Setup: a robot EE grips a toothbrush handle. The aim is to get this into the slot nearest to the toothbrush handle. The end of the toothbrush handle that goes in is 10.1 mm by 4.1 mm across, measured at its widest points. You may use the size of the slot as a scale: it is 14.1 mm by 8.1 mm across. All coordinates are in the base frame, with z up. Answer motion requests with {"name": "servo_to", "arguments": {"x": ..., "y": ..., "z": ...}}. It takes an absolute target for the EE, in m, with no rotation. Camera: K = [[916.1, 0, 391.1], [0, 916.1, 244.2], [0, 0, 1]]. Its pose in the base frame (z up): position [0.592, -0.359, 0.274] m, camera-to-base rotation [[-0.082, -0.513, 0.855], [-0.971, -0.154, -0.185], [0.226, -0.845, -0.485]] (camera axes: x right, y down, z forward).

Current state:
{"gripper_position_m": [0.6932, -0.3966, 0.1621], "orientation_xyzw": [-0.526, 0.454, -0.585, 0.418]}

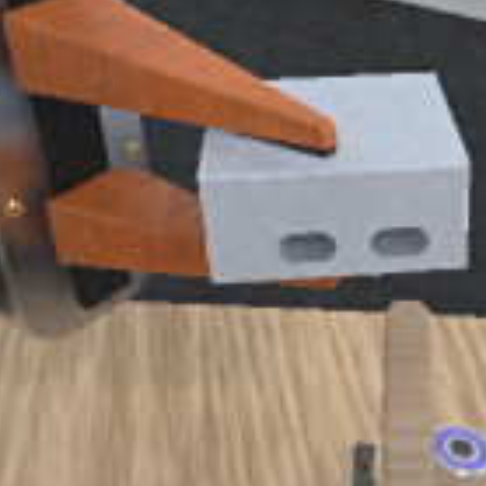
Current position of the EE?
[0.6932, -0.3966, 0.1621]
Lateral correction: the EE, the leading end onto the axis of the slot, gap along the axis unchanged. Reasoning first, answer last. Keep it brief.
Now at [0.6932, -0.3966, 0.1621]
Move by [0.0000, 0.0008, 0.0048]
x: 0.6932 + 0.0000 = 0.6932
y: -0.3966 + 0.0008 = -0.3958
z: 0.1621 + 0.0048 = 0.1669
So: {"name": "servo_to", "arguments": {"x": 0.6932, "y": -0.3958, "z": 0.1669}}
